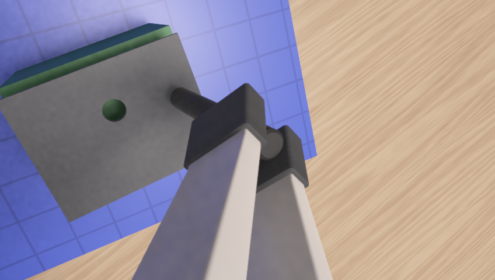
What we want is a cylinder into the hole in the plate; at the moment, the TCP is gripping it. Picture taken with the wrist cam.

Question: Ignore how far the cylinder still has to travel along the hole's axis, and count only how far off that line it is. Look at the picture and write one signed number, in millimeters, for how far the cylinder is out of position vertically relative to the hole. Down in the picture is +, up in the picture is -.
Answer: -4.8 mm
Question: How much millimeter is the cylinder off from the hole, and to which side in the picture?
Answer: 30.0 mm to the right
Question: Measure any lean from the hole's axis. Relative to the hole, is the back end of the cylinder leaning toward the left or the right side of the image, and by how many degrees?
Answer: Toward the right side, 7.9 degrees
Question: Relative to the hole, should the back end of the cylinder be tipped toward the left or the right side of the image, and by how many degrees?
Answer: Toward the left side, 7.9 degrees
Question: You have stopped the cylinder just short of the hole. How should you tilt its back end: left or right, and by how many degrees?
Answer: Left, 7.9°
